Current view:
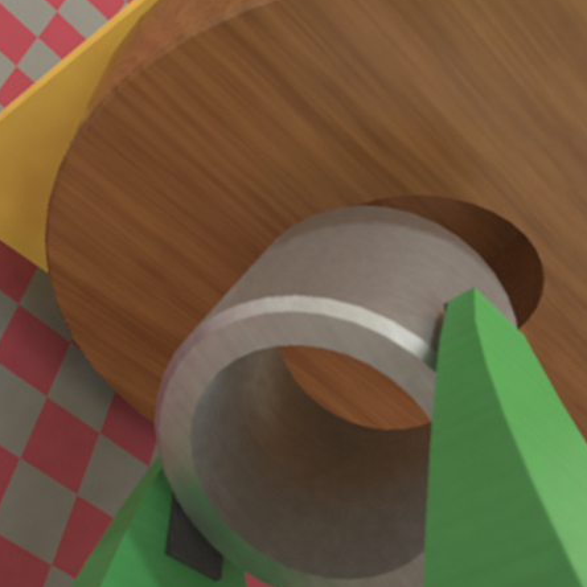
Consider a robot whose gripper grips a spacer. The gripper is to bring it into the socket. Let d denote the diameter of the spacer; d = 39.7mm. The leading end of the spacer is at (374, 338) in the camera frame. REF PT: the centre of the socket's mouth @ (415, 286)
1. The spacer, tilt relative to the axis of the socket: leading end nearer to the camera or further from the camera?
Further
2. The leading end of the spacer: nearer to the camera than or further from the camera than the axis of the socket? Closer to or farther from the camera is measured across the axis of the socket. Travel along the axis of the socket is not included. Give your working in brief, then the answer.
Leading end at (374, 338), socket at (415, 286)
Gap along the axis ≈ 16.3 mm
Pushed straight in, it lands at (377, 254)
Its miss has a component of 31.9 px nearer to the camera
Scale that way ≈ 4.27 px/mm
Offset = 31.9 / 4.27 = 7.5 mm
Answer: Nearer
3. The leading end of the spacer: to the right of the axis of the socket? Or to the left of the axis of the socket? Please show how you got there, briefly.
Leading end at (374, 338), socket at (415, 286)
Gap along the axis ≈ 16.3 mm
Pushed straight in, it lands at (377, 254)
Its miss has a component of 38.5 px to the left
Scale that way ≈ 6.35 px/mm
Offset = 38.5 / 6.35 = 6.1 mm
Answer: Left
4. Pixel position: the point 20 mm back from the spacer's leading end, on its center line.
(339, 415)
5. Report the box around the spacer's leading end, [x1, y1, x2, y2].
[244, 206, 518, 459]
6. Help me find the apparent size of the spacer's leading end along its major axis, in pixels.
283
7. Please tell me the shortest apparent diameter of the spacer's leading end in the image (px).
242
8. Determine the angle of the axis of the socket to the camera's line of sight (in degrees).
49
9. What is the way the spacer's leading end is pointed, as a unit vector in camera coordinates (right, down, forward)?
[0.29, -0.31, 0.91]
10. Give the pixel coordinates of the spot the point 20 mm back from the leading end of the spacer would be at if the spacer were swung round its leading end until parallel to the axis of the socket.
(371, 467)
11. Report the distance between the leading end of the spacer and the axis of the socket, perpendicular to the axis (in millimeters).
9.6
